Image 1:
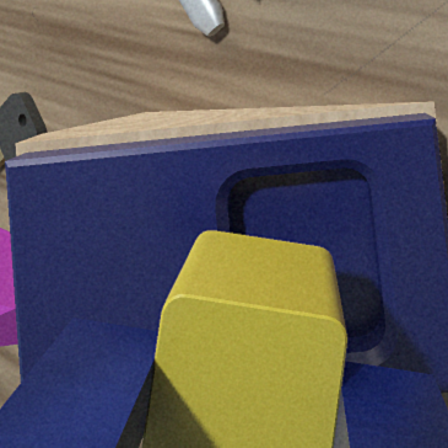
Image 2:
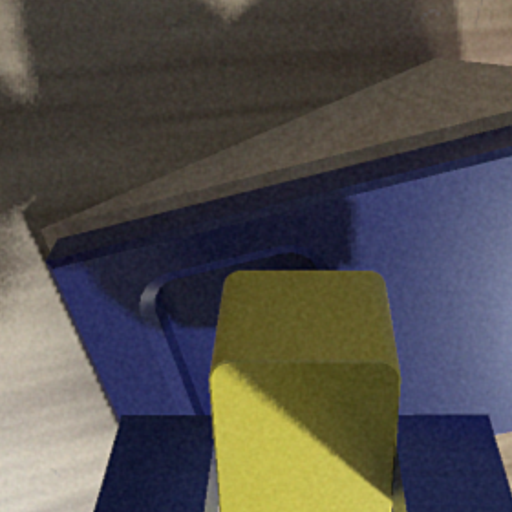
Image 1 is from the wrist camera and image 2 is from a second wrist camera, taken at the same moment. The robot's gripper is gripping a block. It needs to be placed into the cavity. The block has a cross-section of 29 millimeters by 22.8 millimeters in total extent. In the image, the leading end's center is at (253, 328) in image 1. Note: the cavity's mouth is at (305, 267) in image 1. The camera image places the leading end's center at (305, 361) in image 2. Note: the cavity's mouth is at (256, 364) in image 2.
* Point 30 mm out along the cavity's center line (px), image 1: (310, 353)
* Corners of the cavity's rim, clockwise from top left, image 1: (223, 182), (369, 167), (390, 355), (241, 368)
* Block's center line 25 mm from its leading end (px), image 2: (305, 460)
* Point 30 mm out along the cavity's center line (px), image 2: (248, 474)
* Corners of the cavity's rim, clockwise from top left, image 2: (143, 291), (312, 251), (358, 430), (209, 460)
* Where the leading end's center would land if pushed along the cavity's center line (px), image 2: (304, 326)
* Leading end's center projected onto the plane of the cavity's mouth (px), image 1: (257, 299)
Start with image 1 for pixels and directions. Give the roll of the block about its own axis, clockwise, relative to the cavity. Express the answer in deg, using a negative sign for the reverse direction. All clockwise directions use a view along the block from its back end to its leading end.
13.8
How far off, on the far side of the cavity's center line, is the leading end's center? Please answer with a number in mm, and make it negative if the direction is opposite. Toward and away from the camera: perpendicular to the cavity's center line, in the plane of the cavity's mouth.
6
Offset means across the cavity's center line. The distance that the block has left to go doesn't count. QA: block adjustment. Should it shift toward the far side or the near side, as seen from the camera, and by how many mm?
Near side, 6 mm
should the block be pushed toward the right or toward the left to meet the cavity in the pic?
toward the right
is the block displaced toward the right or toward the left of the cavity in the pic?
toward the left
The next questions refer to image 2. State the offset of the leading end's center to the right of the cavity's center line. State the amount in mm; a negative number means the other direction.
7
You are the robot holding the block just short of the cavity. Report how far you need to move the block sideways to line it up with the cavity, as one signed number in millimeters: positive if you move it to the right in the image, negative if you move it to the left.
-7 mm
